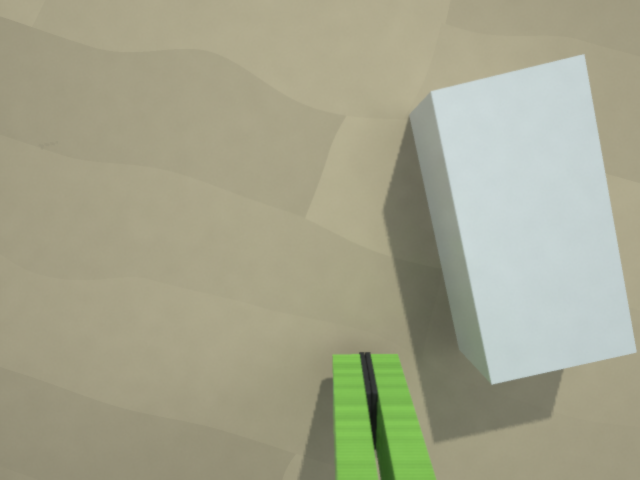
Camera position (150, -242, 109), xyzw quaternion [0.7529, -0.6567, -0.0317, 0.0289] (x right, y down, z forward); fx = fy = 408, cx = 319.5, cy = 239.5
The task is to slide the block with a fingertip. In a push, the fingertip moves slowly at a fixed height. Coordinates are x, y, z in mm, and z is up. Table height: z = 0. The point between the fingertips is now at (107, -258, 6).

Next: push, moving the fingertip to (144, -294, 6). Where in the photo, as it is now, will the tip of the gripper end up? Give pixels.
(524, 253)

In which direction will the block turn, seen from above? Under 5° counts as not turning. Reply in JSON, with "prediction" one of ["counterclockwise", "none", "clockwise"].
{"prediction": "counterclockwise"}
